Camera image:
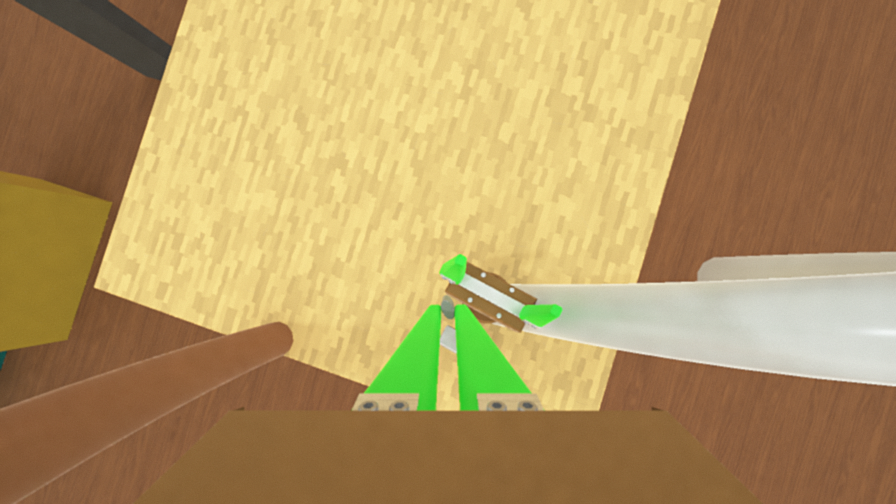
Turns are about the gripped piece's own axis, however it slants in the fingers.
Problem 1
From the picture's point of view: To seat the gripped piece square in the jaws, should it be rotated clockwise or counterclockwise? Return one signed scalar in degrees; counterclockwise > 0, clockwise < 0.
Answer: -24
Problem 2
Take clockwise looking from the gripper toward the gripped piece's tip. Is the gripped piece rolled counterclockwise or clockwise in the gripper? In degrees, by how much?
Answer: 24° counterclockwise
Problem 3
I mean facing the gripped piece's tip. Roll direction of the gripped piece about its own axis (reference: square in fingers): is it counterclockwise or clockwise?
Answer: Clockwise
